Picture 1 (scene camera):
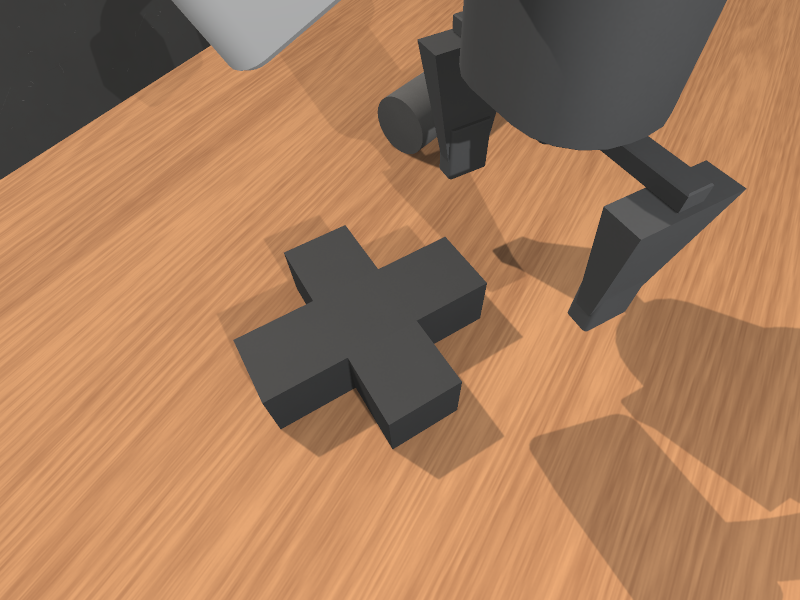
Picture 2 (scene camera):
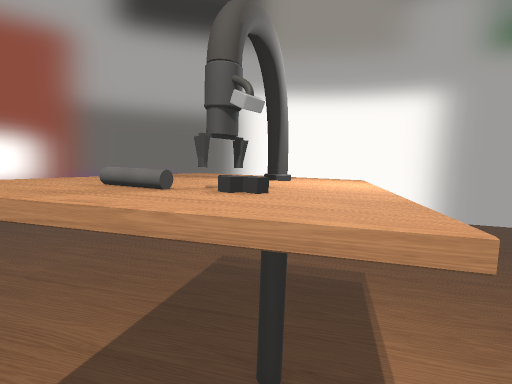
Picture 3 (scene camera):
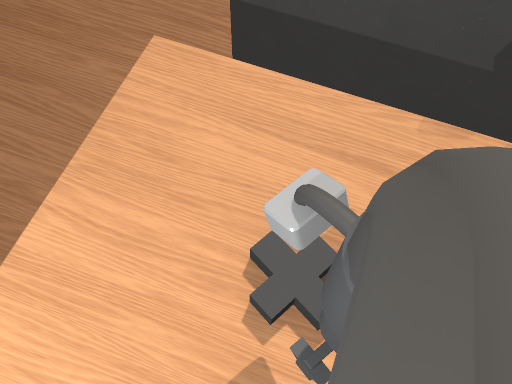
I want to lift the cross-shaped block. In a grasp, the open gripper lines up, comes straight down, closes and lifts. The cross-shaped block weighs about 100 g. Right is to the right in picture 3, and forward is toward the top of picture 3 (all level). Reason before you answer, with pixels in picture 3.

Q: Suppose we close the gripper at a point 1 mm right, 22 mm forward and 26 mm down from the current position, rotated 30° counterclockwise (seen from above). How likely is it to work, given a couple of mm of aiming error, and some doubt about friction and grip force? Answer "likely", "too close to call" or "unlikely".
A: Open fingertips: (326, 355) and (350, 276)
Their height above the table: 14 mm
Way in: clear.
The fingers overlap it by 12 mm from their tips.
They meet a corner or a slope.
That's too steep for friction to hold.
Answer: unlikely
